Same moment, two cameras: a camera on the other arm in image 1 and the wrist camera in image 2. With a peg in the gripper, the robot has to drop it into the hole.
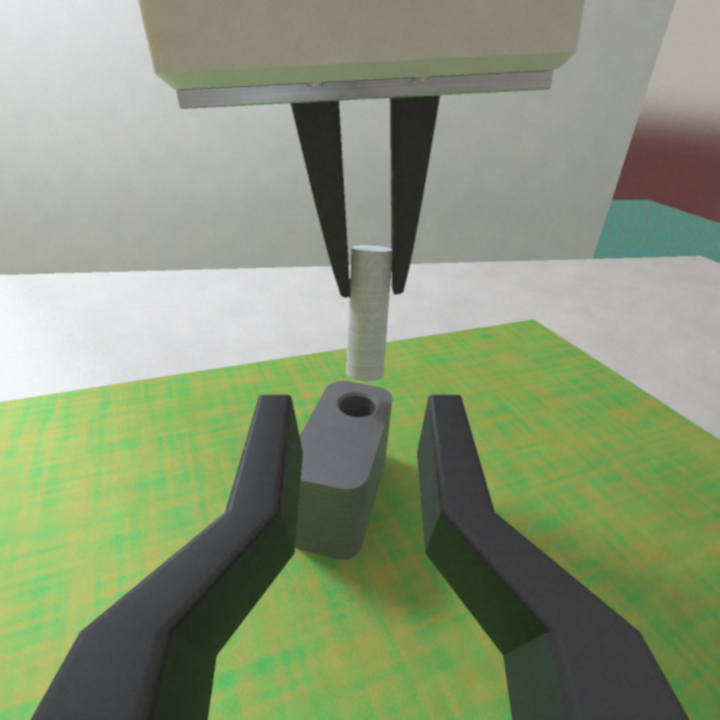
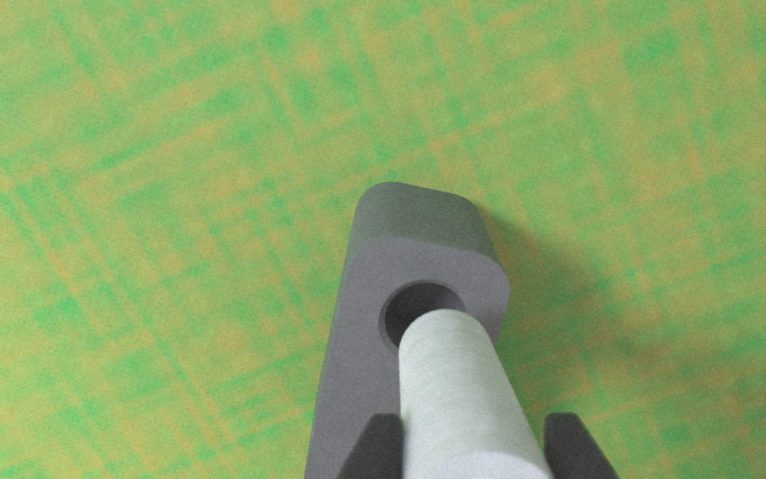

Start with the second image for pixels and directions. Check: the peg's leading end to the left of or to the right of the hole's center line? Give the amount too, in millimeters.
right, 2.8 mm
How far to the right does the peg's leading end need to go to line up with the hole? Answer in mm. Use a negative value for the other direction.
-2.8
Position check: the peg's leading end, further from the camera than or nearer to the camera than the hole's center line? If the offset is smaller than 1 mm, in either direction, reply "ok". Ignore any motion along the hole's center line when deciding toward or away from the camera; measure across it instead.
nearer
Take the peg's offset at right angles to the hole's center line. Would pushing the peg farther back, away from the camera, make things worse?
No
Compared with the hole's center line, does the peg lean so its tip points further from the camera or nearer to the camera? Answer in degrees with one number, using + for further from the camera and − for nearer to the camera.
10
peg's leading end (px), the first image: (365, 373)
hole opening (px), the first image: (357, 404)
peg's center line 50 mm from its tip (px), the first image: (371, 267)
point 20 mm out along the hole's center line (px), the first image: (359, 369)
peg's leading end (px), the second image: (445, 354)
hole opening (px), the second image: (426, 323)
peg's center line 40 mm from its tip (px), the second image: (468, 451)
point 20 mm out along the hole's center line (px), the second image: (433, 372)
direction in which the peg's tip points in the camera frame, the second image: [0.00, -0.17, 0.99]
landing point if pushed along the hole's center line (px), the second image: (438, 315)
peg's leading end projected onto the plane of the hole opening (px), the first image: (362, 402)
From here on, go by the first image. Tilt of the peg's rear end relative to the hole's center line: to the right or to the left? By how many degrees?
left, 1°
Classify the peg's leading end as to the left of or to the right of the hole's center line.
right
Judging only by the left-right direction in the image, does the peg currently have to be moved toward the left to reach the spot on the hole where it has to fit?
Yes
